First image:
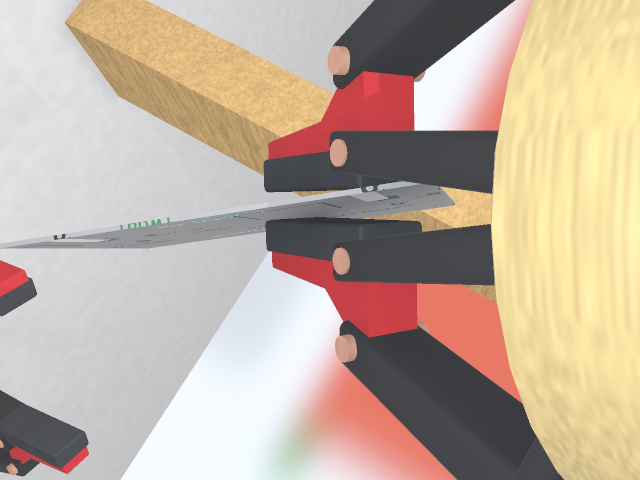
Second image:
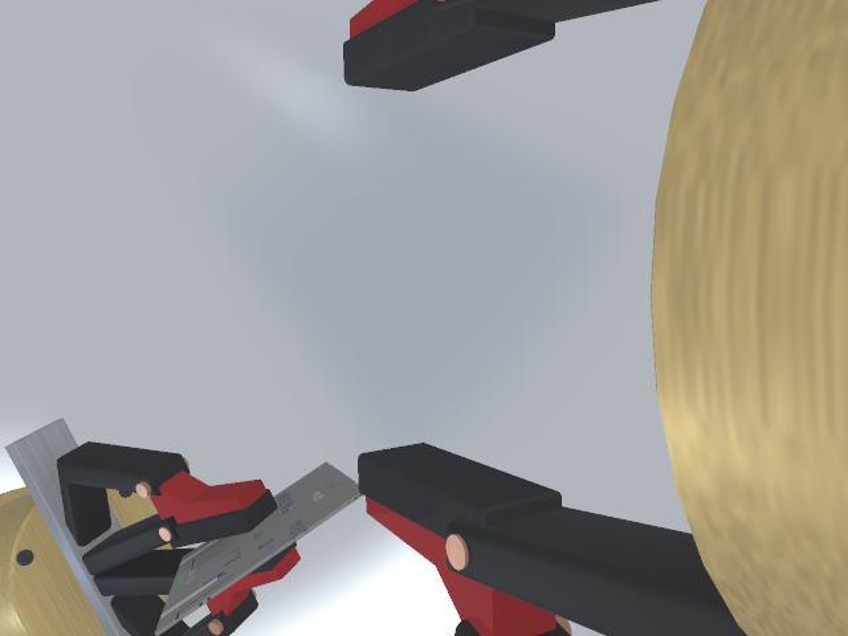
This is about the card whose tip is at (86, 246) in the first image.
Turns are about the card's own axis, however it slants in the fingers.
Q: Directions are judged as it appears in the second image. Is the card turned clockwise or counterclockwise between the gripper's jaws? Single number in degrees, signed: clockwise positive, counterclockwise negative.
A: -6
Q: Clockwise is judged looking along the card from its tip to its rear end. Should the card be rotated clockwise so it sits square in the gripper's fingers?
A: yes
